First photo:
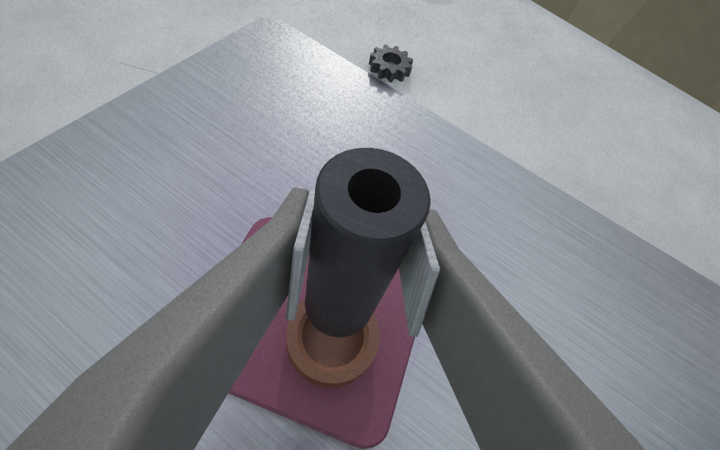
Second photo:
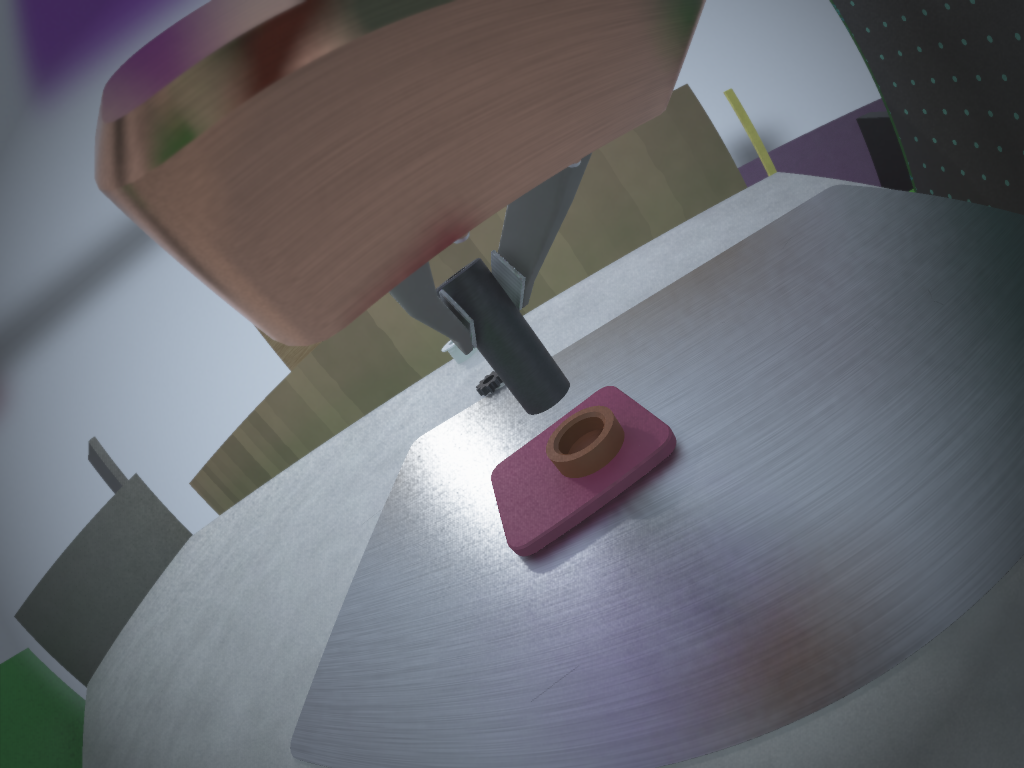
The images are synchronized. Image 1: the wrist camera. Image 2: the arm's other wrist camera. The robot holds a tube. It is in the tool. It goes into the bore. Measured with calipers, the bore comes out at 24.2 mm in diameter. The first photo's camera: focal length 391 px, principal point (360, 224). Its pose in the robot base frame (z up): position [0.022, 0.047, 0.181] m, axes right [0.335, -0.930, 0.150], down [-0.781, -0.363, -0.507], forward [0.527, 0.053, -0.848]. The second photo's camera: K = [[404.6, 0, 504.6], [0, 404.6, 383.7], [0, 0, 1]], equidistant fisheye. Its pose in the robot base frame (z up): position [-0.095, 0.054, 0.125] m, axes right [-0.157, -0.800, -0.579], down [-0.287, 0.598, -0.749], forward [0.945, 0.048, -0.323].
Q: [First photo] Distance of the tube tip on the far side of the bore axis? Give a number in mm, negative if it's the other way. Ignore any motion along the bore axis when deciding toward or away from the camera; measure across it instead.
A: 4.2

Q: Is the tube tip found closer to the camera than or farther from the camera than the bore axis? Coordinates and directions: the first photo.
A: Farther
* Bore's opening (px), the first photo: (333, 333)
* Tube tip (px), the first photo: (339, 303)
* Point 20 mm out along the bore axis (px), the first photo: (339, 317)
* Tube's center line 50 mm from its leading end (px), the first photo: (361, 231)
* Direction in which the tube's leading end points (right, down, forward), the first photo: [-0.15, 0.51, 0.85]
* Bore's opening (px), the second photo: (578, 432)
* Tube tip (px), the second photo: (547, 396)
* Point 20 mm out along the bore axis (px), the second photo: (555, 400)
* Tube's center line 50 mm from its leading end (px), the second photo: (480, 306)
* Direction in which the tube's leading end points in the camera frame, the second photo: [0.58, 0.75, 0.32]
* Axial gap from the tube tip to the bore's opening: 22.2 mm
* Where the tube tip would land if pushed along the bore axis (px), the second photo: (572, 431)
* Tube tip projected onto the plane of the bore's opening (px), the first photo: (333, 322)
